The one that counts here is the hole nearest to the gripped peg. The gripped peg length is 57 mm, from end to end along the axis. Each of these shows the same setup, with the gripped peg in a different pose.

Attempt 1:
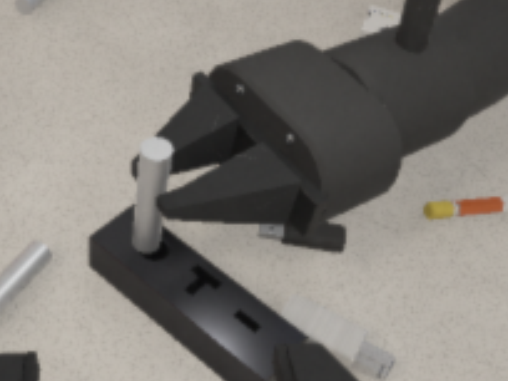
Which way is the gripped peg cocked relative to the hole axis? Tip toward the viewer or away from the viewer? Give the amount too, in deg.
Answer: 0.0 degrees
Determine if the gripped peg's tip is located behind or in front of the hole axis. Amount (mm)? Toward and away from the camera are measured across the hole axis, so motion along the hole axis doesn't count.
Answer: behind, 2.6 mm
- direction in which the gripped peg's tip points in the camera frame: [-0.07, 0.61, 0.79]

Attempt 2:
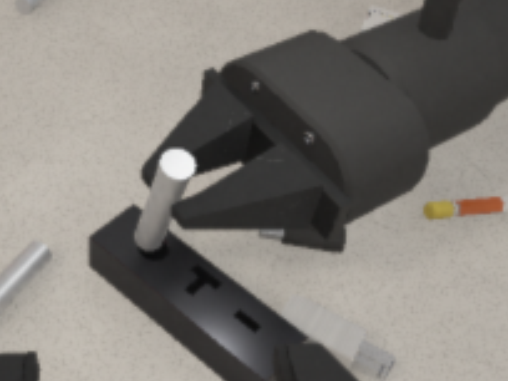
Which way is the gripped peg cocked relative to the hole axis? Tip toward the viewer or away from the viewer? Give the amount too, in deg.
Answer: away, 10.1 degrees
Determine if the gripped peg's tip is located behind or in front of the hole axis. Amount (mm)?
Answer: in front, 2.2 mm
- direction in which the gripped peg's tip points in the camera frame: [-0.18, 0.45, 0.88]

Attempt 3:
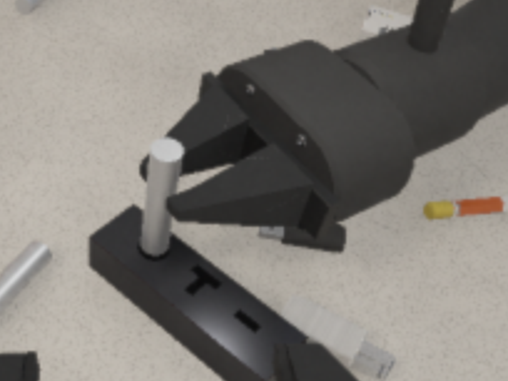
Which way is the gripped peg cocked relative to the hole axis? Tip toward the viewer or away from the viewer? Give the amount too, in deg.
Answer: 0.0 degrees
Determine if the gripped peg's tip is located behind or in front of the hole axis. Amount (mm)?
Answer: 0.0 mm
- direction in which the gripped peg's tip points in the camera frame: [-0.07, 0.61, 0.79]

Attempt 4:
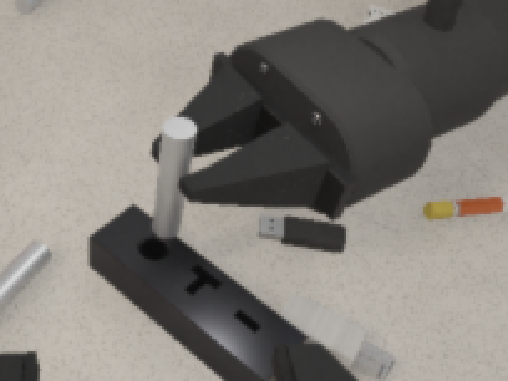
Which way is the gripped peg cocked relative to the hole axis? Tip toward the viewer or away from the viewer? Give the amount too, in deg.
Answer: away, 0.1 degrees
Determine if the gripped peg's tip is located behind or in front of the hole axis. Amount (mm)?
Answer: behind, 3.3 mm
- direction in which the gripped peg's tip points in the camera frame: [-0.07, 0.61, 0.79]

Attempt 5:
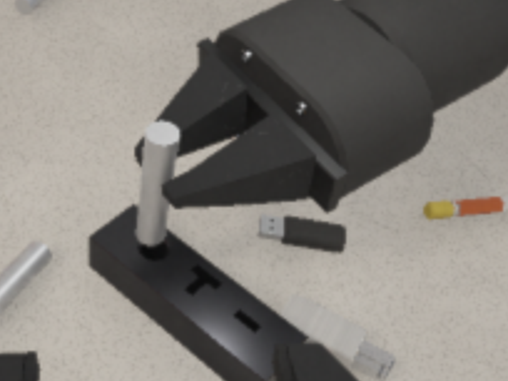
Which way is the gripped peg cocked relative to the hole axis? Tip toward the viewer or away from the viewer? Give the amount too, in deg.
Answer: 0.0 degrees
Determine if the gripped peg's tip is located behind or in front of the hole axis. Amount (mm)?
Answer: in front, 3.8 mm
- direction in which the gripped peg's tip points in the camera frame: [-0.07, 0.61, 0.79]

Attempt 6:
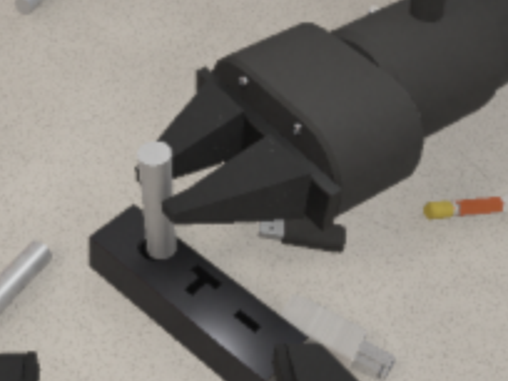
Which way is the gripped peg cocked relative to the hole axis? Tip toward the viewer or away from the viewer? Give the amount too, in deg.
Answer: away, 1.2 degrees
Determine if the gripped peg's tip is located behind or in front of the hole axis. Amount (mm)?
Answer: in front, 3.8 mm
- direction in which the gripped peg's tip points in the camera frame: [0.06, 0.61, 0.79]

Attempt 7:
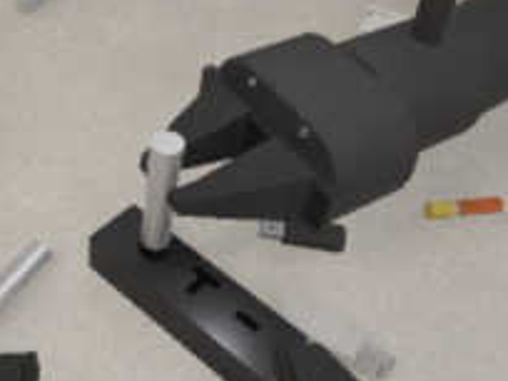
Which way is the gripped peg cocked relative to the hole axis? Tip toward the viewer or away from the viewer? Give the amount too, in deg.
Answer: away, 0.4 degrees
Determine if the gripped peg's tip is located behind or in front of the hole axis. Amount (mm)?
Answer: 0.0 mm
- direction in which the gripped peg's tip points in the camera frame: [-0.07, 0.61, 0.79]

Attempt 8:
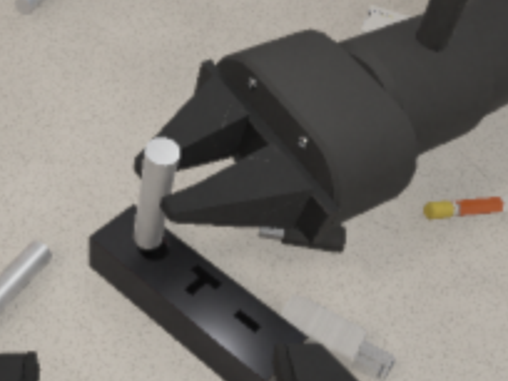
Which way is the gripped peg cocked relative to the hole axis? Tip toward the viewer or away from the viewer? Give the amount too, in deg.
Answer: away, 6.3 degrees
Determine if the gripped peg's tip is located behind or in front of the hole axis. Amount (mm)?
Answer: in front, 2.4 mm
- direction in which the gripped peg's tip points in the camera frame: [-0.09, 0.52, 0.85]
